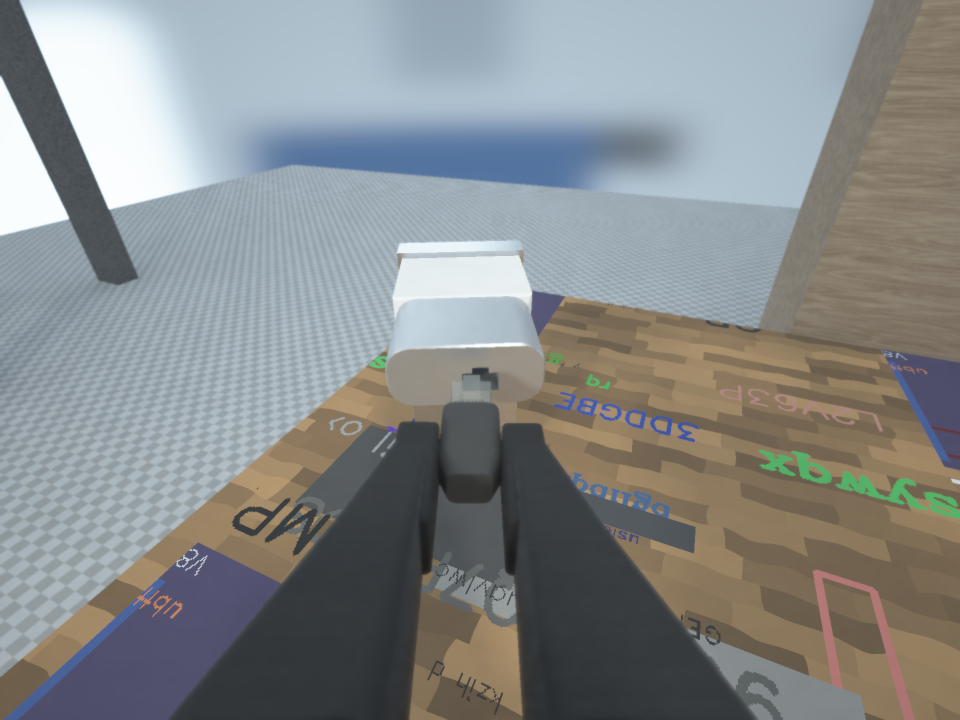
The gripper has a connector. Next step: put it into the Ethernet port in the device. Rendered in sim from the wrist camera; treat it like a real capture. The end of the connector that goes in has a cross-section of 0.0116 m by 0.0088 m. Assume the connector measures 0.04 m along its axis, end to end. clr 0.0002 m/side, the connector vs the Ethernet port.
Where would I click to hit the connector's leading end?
(471, 389)

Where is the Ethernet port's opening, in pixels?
(480, 382)

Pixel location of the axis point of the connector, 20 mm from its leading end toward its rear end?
(470, 432)

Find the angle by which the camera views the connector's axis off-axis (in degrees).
35

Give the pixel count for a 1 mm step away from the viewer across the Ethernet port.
2.5

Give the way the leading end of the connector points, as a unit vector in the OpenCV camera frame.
[-0.01, -0.51, 0.86]

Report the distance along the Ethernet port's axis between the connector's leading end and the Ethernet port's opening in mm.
11.7 mm

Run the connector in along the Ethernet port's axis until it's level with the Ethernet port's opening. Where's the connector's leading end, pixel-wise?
(469, 368)

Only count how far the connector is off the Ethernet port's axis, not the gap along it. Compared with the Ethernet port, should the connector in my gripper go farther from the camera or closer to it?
It should go farther from the camera.

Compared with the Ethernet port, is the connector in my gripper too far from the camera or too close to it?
It's too close to the camera.

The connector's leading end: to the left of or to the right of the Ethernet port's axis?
left

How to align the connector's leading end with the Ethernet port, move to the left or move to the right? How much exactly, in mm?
3.1 mm right

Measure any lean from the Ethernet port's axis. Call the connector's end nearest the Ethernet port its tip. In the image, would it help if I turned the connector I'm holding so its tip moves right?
No

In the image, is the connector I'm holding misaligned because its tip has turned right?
Yes

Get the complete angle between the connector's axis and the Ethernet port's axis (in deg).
3
